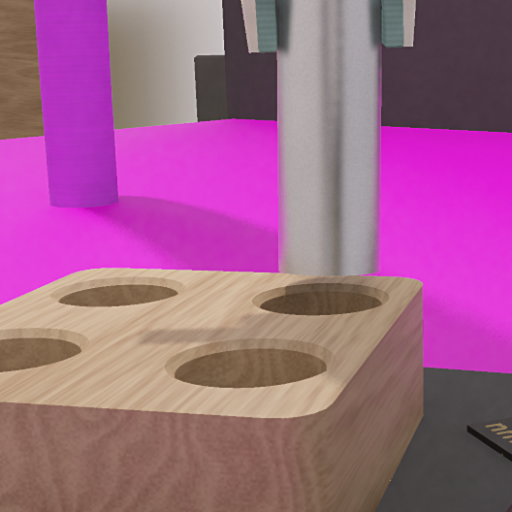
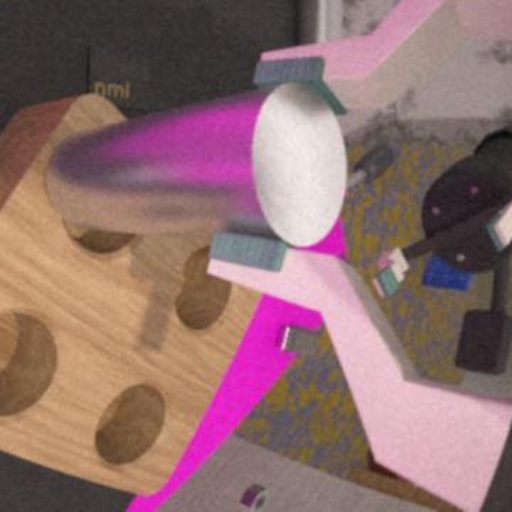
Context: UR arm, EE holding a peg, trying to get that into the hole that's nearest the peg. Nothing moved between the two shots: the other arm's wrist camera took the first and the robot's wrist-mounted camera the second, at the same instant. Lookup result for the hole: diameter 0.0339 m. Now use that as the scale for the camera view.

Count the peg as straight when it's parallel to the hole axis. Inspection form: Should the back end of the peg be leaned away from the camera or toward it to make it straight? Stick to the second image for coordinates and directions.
The back end should be leaned 5° away from the camera.
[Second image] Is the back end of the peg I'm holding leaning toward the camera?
Yes.
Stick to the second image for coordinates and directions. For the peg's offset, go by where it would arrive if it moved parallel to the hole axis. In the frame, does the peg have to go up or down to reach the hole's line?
It has to go down in the frame.
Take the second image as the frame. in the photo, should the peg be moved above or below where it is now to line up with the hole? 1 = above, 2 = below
2
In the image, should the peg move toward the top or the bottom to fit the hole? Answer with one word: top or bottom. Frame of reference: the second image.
bottom
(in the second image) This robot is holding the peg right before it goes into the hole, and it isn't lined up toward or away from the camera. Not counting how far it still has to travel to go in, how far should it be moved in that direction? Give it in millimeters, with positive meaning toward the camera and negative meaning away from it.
-12.0 mm
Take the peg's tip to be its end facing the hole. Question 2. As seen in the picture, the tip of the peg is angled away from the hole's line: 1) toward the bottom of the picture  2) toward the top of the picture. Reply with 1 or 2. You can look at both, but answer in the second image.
1
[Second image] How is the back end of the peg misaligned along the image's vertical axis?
Tilted up
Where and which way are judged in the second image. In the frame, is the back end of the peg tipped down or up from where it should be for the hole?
up
